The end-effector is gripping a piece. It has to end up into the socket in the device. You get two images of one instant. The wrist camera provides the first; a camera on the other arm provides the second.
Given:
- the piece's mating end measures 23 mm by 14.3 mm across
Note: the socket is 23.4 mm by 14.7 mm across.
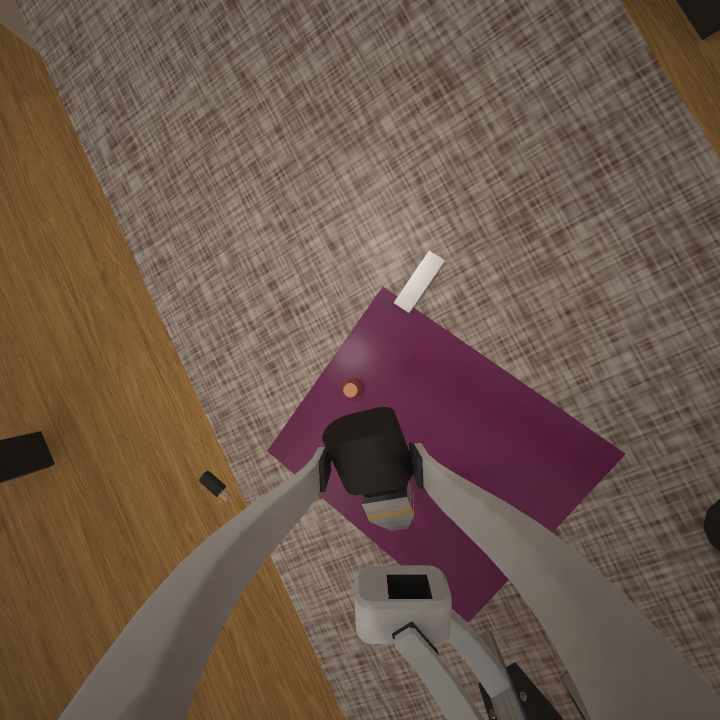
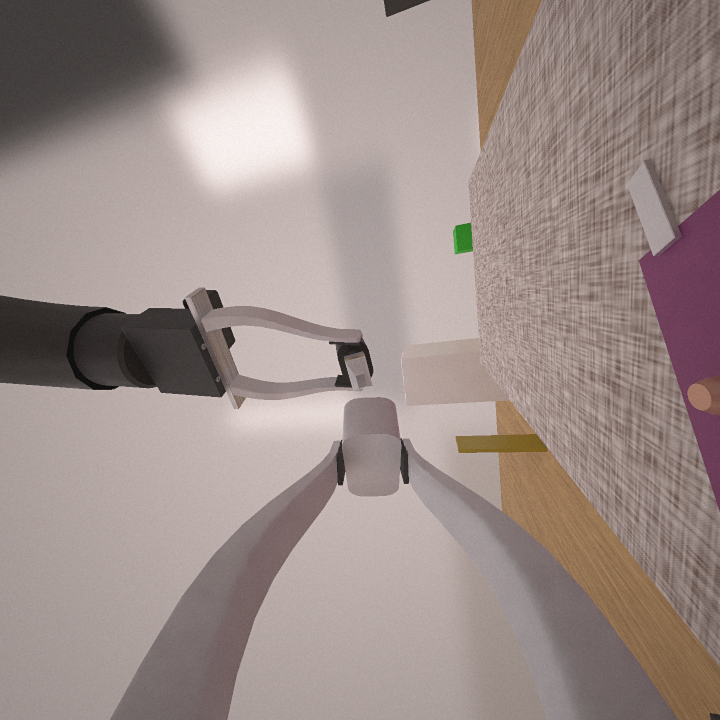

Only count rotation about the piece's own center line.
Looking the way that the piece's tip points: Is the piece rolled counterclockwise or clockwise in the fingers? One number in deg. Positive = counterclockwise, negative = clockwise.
-8.6
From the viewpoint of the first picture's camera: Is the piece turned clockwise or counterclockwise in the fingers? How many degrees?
Clockwise, 8.6 deg
